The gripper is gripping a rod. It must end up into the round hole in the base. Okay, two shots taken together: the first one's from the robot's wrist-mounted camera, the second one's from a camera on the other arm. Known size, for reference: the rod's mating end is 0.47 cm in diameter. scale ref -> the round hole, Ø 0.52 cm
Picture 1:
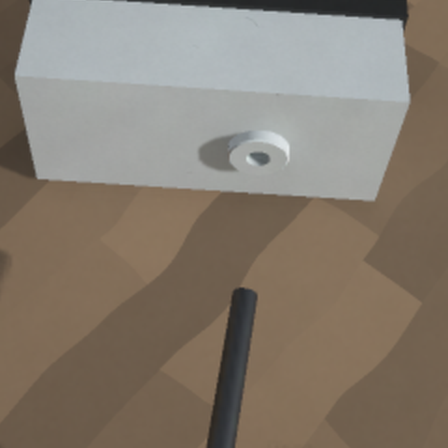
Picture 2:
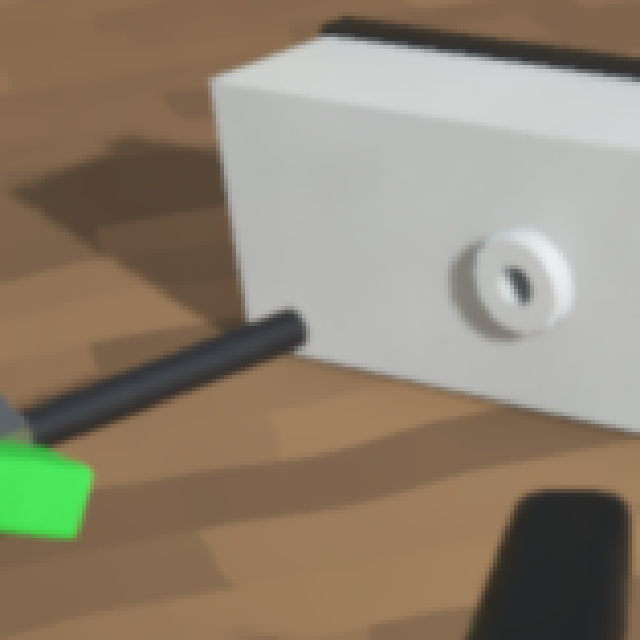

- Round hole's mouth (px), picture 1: x=258, y=158
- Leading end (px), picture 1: x=245, y=294
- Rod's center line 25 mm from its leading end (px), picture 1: x=223, y=426
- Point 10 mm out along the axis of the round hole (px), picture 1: x=257, y=198
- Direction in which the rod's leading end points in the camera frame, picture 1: [0.16, -0.79, 0.60]
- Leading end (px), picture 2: x=293, y=328
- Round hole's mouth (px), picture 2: x=515, y=286
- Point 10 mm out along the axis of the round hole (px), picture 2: x=463, y=314
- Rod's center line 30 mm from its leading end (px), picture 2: x=69, y=416
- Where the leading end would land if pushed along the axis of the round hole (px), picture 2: x=494, y=226
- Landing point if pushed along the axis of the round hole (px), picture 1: x=250, y=137

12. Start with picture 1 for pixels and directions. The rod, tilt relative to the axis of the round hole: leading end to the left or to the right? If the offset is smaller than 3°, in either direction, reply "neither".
Right

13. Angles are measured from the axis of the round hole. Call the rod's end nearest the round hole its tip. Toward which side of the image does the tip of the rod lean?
Right

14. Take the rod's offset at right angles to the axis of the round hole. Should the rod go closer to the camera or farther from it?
Farther

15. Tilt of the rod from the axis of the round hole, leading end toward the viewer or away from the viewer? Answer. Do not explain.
Away

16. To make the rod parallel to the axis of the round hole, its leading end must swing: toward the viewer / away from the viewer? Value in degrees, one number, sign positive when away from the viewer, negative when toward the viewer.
-2

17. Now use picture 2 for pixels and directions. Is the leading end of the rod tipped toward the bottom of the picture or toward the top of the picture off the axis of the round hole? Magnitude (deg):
Down, 5°
